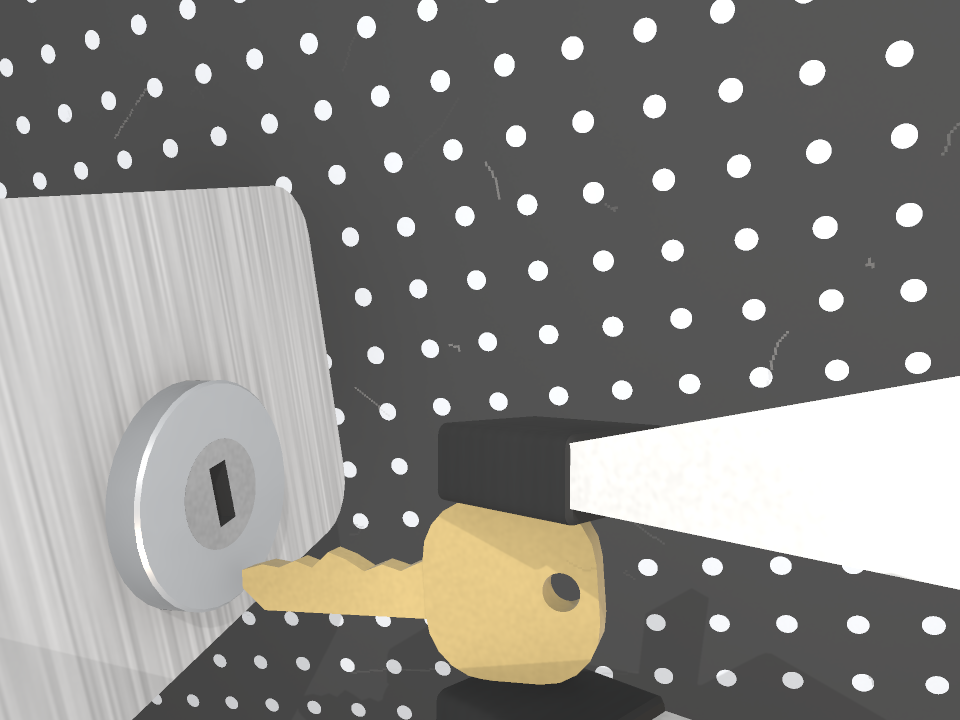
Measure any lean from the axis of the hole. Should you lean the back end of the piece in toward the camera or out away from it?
away
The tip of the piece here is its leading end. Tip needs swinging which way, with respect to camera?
Toward the camera.
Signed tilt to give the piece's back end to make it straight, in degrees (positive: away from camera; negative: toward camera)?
+2°
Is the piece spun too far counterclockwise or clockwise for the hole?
Clockwise
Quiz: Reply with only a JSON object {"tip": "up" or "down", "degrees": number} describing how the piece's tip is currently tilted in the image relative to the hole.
{"tip": "down", "degrees": 2}
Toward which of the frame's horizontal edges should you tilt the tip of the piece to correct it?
Toward the top edge
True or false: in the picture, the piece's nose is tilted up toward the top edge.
False
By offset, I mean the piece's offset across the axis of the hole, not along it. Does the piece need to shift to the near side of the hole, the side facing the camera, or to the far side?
near
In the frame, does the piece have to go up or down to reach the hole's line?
It has to go up in the frame.
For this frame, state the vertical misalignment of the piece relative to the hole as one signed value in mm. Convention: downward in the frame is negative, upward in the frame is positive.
-10 mm
